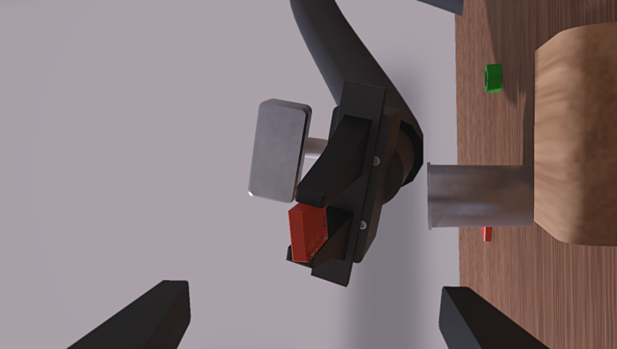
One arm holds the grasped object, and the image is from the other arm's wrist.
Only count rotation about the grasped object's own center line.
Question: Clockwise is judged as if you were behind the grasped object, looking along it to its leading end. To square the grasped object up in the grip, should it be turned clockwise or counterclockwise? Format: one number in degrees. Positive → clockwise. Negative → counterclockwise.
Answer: -14

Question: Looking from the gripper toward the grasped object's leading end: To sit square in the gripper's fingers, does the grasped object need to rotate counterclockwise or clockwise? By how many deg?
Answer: Counterclockwise, 14°
